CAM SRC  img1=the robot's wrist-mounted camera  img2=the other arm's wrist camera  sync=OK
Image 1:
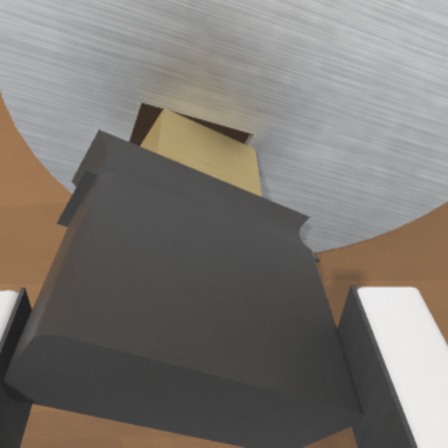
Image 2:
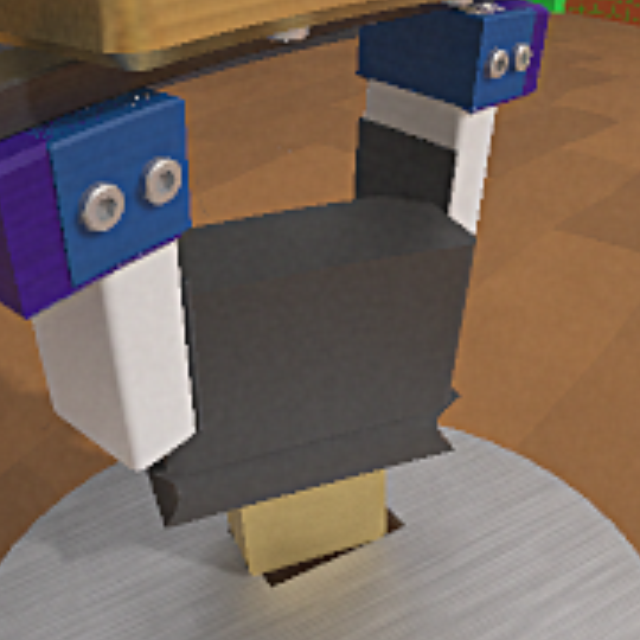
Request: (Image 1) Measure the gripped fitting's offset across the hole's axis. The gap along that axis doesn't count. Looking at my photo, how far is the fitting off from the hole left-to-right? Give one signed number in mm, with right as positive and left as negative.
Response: +2.5 mm
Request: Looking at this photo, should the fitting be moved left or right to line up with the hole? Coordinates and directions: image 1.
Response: It should be moved left.
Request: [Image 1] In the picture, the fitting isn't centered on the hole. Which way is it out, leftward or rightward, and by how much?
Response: Rightward, 2.5 mm
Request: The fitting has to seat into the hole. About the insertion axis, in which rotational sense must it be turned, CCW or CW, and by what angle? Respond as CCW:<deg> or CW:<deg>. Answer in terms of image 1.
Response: CCW:10
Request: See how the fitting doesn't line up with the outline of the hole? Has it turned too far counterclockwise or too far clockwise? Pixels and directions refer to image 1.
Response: clockwise
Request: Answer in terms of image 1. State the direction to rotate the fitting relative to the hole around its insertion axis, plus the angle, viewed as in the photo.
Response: counterclockwise, 10°
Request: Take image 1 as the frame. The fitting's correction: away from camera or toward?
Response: Toward the camera.
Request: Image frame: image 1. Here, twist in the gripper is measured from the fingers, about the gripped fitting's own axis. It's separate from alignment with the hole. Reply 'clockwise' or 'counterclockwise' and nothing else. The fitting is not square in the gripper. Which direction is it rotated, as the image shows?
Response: clockwise
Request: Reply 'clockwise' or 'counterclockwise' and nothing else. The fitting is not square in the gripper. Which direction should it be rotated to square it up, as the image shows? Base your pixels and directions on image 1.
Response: counterclockwise
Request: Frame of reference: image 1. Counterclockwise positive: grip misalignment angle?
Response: -28°
